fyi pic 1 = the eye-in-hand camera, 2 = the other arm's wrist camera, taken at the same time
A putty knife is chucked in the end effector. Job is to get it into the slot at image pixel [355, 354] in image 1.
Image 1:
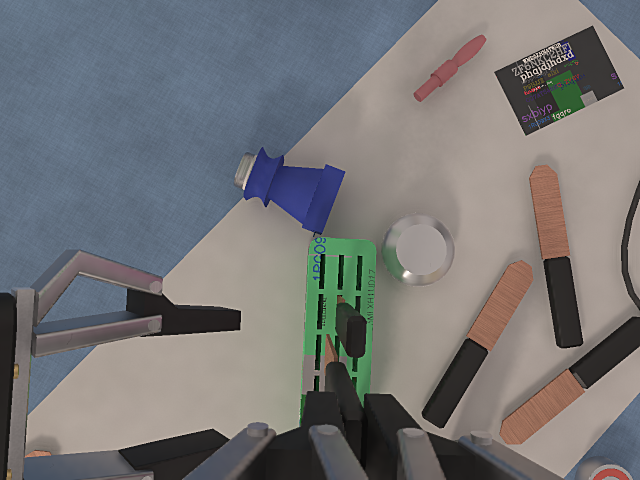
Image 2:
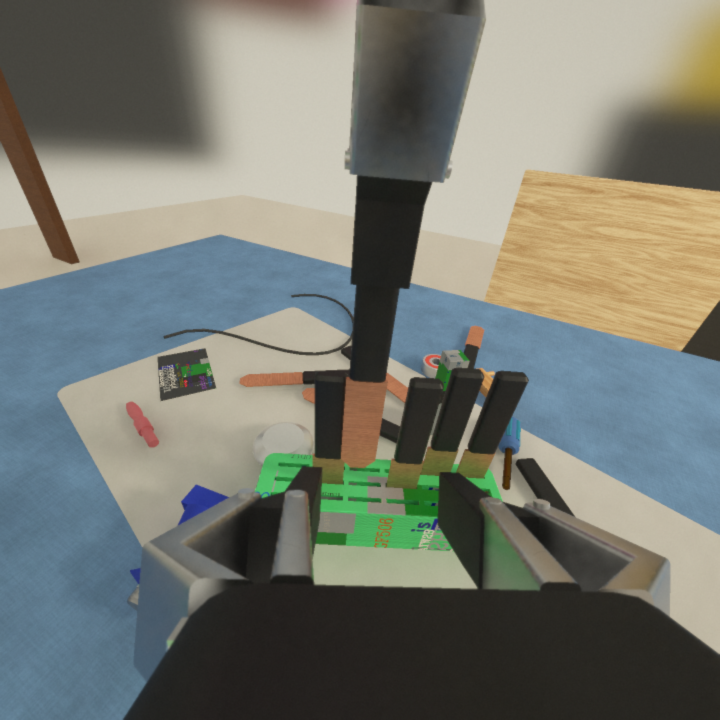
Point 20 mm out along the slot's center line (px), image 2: (367, 451)
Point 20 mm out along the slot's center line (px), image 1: (359, 360)
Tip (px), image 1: (325, 350)
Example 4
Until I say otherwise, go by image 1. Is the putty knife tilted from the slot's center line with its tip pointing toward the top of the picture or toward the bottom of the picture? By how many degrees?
0°
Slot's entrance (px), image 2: (364, 469)
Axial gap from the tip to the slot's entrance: 2.96 cm
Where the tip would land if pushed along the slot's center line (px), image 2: (353, 495)
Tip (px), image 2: (357, 467)
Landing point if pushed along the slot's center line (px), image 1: (323, 340)
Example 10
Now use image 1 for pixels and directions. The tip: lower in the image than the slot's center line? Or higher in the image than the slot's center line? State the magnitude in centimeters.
Higher, 0.83 cm
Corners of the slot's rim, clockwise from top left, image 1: (353, 336), (358, 336), (357, 371), (352, 371)
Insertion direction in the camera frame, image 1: [-0.04, 0.04, 1.00]
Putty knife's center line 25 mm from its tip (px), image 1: (328, 359)
